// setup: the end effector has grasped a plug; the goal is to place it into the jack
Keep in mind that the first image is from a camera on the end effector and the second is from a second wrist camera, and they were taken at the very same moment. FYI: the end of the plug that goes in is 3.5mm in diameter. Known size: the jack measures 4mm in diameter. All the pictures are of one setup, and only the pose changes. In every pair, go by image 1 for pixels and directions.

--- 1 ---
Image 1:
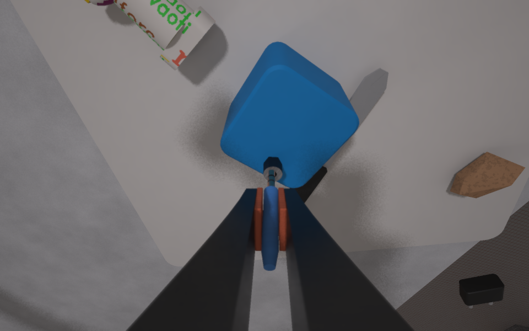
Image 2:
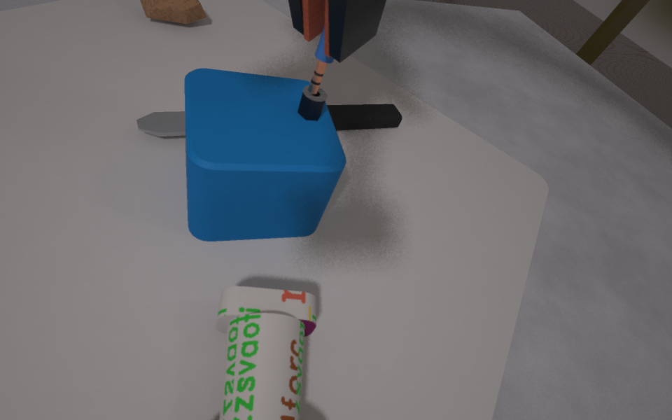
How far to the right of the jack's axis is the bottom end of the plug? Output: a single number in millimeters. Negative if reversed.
-0.7
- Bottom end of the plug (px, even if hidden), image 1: (271, 171)
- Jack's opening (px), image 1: (272, 174)

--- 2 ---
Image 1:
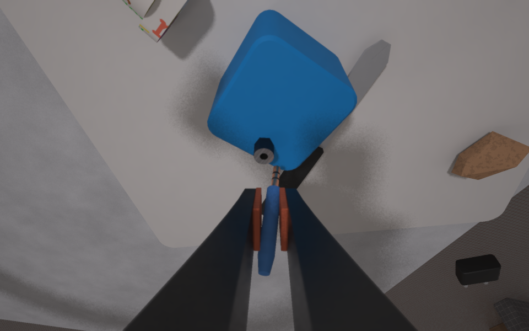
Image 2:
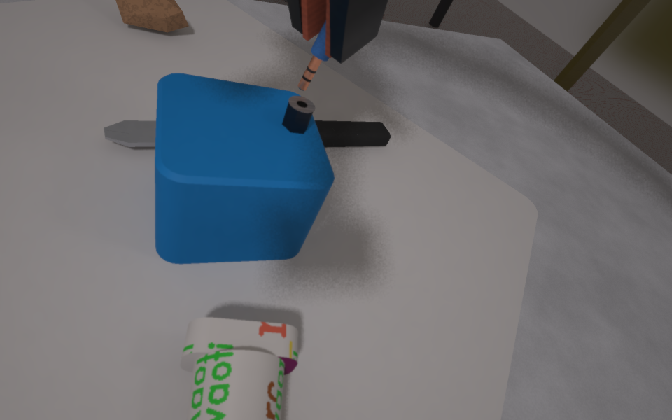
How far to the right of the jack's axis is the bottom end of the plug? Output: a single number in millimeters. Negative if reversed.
6.4
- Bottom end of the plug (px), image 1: (276, 167)
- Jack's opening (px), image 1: (263, 156)

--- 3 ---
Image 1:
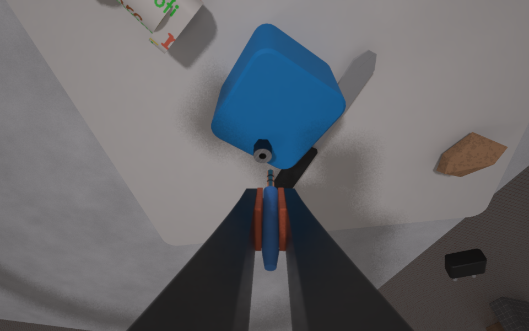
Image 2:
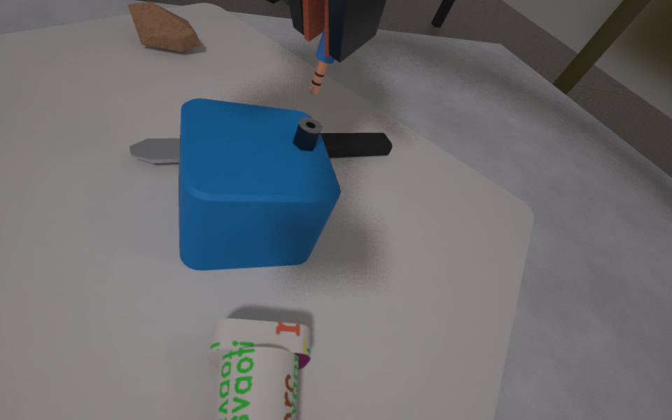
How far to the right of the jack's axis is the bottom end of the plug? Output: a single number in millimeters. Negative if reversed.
4.0
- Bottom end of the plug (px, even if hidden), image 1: (270, 171)
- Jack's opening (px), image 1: (262, 156)

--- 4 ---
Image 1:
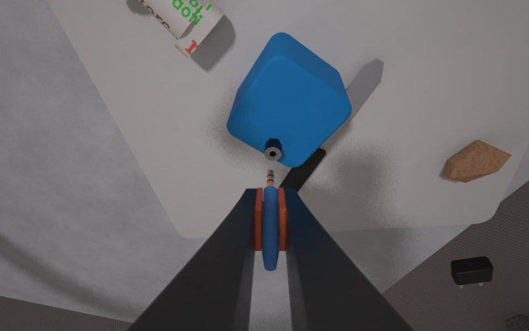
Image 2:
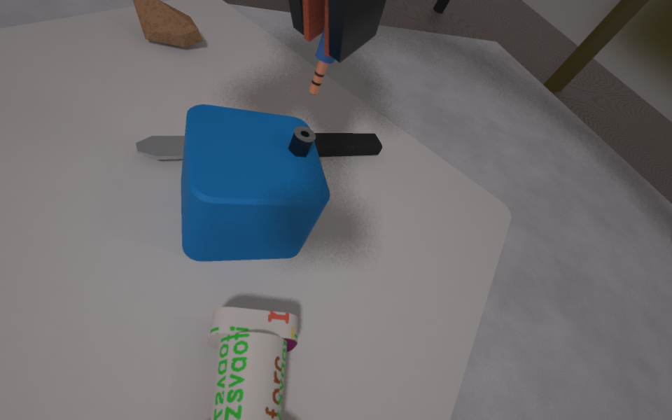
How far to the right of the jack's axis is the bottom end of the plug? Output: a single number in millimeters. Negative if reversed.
-0.5
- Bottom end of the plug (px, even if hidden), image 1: (270, 171)
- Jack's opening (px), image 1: (272, 154)

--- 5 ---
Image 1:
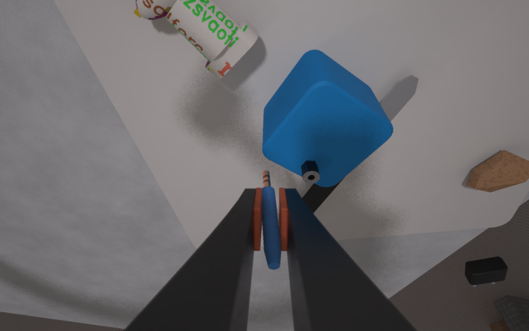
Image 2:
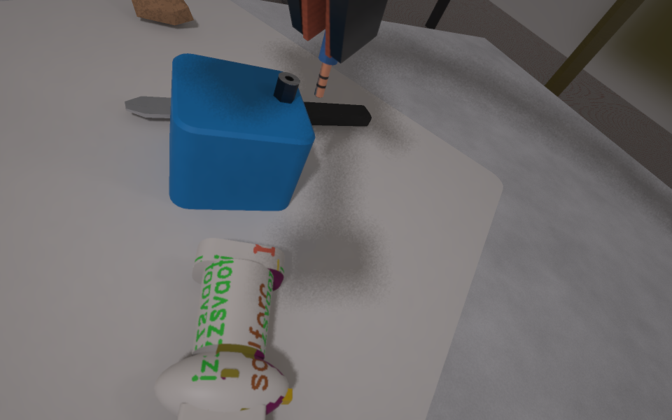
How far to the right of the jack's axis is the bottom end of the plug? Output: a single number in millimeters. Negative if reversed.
-23.7
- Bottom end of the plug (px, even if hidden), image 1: (265, 172)
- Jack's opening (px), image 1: (311, 177)

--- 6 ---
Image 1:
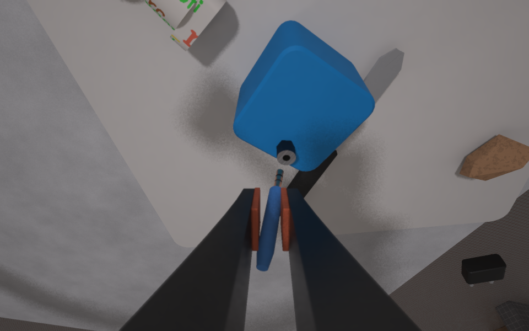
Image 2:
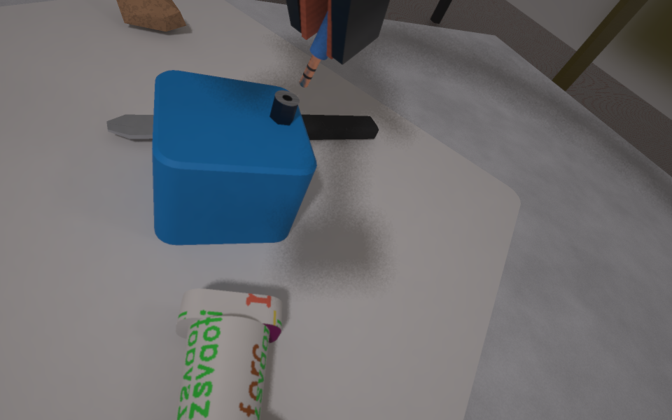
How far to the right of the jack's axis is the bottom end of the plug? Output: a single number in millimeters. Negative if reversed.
-3.4
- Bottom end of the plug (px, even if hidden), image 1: (280, 170)
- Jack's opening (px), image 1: (286, 157)
